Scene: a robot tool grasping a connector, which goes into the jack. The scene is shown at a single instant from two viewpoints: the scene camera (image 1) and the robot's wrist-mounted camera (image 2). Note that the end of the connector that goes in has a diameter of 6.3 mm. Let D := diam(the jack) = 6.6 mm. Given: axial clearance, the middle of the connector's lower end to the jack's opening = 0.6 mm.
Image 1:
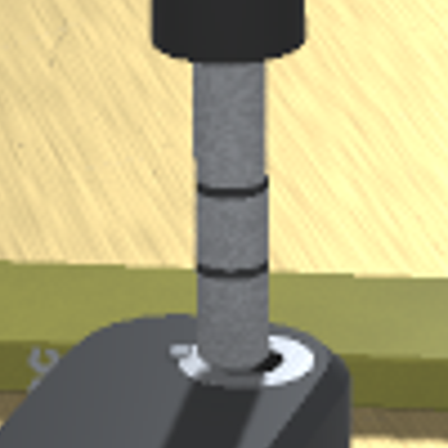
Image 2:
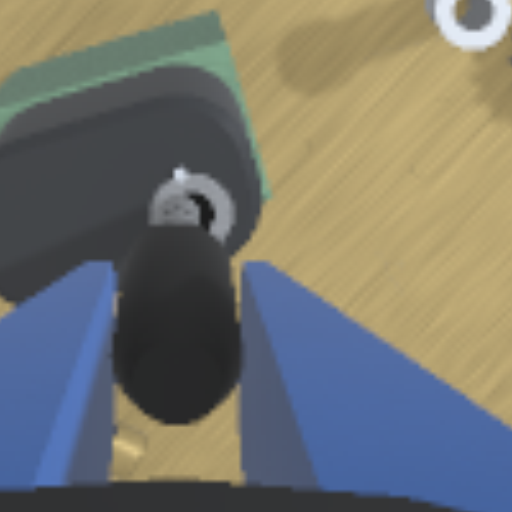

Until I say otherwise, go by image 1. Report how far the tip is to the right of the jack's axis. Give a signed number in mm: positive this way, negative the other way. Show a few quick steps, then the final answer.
Tip at [233, 362], jack at [246, 360]
Gap along the axis ≈ 0.6 mm
Pushed straight in, it lands at [234, 368]
Its miss has a component of 12.8 px to the left
Scale that way ≈ 11.4 px/mm
Offset = 12.8 / 11.4 = 1.1 mm
Answer: -1.1
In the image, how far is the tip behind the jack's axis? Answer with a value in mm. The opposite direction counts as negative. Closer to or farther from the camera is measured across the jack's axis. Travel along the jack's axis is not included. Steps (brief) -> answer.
Image 1: tip at [233, 362], jack at [246, 360]
Image 2: tip at [178, 215], jack at [191, 214]
Let g be the gap along the axis, d the offset away from image 1's camera, and s the offset to the right in image 1
s ≈ -1.1 mm
In image 1 it looks -0.1 mm out along the axis: 0.92 g + 0.39 d = -0.1
In image 2 it looks -2.0 mm across the axis (right is positive): 0.84 d + 0.54 s = -2.0
Solving: g = 0.6 mm, d = -1.7 mm
Answer: -1.7
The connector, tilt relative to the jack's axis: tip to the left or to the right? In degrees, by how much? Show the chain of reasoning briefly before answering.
Tip at [233, 362]
30 mm back along its center line: [228, 39]
If it were straight, that would be at [226, 39]
The difference has a component of 1.7 px to the right
At about 11.7 px/mm, that's 1.7 / 11.7 = 0.1 mm
Its tail end leans asin(0.1 / 30) = 0° that way
Answer: 0°
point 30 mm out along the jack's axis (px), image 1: [239, 38]
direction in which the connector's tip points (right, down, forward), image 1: [0.03, 0.94, 0.33]
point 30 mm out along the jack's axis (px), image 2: [193, 272]
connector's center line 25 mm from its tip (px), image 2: [177, 263]
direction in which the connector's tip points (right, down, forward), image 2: [0.02, -0.35, 0.94]
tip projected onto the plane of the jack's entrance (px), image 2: [178, 214]
